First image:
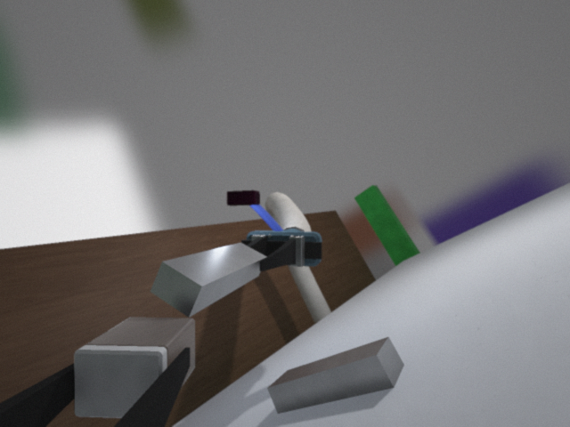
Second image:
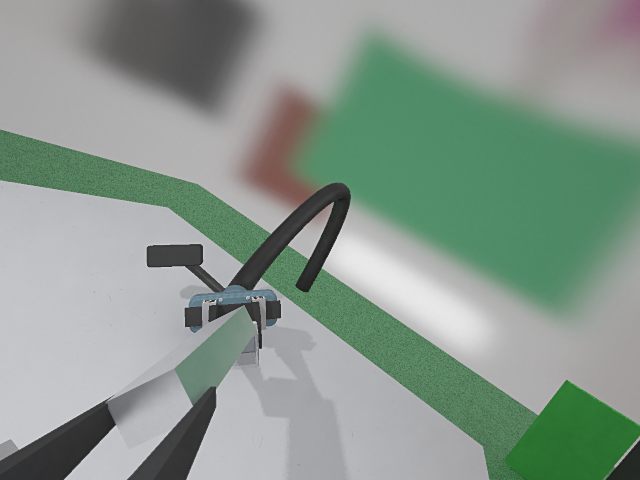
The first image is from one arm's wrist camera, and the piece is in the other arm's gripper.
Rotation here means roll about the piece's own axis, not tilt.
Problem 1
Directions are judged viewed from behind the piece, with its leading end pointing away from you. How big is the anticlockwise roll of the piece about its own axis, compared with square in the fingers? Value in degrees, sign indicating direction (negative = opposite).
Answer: 25.2
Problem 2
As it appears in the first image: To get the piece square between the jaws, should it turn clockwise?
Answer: No
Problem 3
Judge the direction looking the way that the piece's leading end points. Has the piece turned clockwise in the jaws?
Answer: No
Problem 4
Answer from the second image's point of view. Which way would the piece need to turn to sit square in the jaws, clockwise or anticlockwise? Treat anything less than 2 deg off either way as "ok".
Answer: Clockwise
